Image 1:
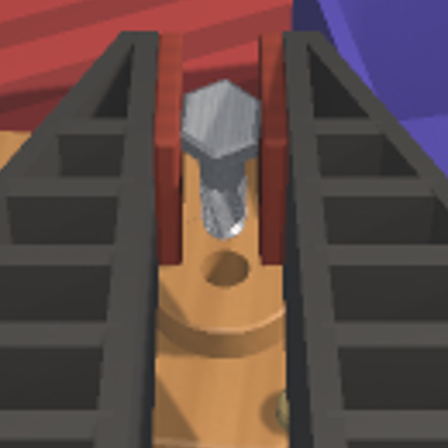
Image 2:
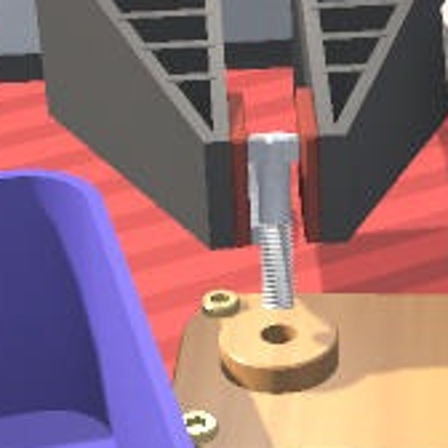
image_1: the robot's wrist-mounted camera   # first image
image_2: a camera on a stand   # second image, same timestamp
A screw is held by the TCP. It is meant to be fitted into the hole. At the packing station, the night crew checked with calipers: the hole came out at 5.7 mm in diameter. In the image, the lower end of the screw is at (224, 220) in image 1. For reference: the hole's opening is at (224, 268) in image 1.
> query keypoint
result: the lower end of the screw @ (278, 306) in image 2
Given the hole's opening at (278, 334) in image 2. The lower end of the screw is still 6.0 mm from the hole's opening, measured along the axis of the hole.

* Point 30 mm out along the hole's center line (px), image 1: (225, 70)
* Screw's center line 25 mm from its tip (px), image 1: (220, 117)
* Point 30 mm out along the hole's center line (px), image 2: (271, 154)
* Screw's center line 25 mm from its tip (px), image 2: (272, 137)
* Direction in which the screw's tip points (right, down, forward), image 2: [0.03, 0.96, 0.29]
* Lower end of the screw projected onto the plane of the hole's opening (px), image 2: (280, 340)
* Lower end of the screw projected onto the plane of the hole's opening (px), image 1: (224, 255)
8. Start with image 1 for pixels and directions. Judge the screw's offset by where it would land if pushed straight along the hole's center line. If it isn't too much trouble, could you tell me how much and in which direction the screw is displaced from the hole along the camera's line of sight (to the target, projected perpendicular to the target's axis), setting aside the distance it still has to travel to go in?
2 mm away from the camera
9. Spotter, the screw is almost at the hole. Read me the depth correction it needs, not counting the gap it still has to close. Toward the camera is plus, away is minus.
+2 mm
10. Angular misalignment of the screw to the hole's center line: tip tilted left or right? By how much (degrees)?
Right, 0.9°
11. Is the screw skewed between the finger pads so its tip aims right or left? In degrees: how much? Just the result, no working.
Right, 1.0°
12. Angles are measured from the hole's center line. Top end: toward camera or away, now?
toward
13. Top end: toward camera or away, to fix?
away
